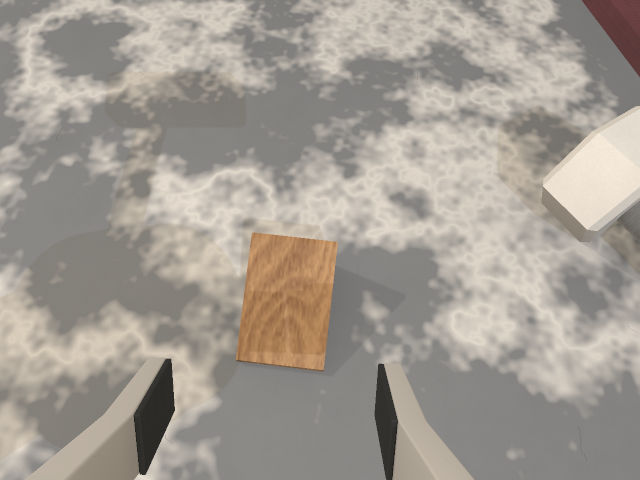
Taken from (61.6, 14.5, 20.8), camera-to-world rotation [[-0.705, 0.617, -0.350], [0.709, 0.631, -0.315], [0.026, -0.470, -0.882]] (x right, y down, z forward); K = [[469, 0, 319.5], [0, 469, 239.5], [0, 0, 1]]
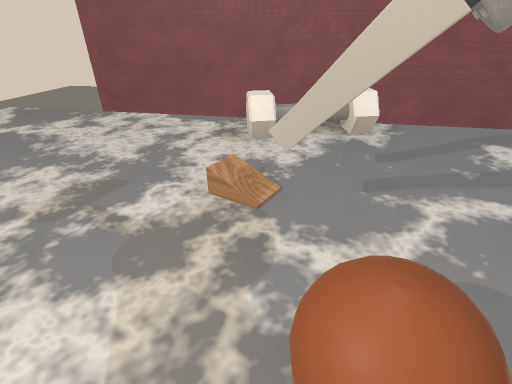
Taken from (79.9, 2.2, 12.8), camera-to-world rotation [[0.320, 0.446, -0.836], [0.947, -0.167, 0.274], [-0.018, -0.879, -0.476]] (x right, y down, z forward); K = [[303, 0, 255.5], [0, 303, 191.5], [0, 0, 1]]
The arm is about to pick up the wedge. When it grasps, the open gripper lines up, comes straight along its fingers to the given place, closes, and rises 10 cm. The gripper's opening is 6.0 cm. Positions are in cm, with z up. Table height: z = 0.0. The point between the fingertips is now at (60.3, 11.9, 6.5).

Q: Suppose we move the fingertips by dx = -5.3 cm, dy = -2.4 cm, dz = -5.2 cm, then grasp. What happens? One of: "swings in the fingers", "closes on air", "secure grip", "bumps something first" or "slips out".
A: bumps something first

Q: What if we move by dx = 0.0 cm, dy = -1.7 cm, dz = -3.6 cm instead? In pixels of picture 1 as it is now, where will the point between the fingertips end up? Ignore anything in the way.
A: (249, 372)
